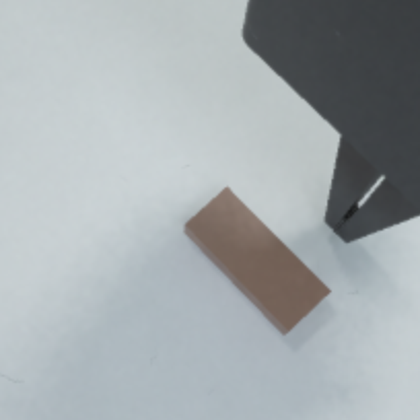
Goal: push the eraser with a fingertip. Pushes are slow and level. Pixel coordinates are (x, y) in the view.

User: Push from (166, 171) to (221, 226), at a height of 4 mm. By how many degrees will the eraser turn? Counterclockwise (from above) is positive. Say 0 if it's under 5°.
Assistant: 0
